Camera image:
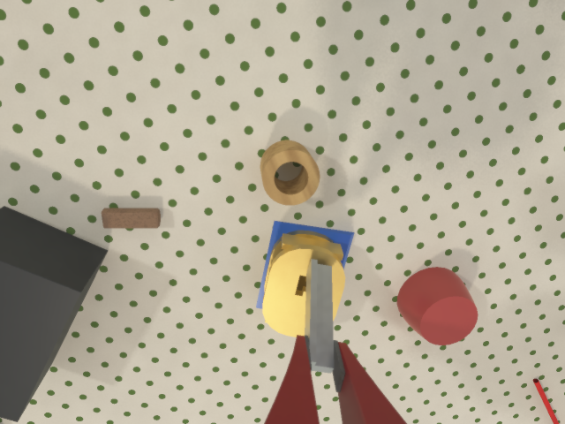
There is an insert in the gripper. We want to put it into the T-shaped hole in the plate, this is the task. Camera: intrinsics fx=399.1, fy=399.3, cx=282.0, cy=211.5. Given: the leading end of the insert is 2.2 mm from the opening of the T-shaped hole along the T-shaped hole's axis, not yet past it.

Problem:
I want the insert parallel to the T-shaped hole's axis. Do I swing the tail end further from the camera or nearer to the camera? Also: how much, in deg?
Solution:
Nearer, 23 deg
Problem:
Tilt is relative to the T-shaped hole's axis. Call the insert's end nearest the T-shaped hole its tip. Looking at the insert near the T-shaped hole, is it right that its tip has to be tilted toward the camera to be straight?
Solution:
No
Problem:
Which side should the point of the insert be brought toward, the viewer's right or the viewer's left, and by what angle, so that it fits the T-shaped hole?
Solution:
The viewer's left, 7°
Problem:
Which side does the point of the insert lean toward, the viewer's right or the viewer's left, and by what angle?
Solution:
The viewer's right, 7°
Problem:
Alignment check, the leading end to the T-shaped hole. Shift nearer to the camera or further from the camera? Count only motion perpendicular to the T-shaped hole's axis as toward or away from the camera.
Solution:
Further
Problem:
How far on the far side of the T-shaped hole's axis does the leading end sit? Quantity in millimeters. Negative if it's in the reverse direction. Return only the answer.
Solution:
-11.3
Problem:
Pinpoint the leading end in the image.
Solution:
[319, 267]
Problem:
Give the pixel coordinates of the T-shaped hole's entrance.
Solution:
[308, 287]
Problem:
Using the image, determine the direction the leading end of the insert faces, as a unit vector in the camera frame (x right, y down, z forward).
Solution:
[0.07, -0.70, 0.71]
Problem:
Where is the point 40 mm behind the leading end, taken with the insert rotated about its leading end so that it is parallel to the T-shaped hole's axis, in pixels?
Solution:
[327, 319]
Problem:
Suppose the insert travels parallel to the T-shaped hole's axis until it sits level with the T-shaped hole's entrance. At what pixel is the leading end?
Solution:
[319, 265]
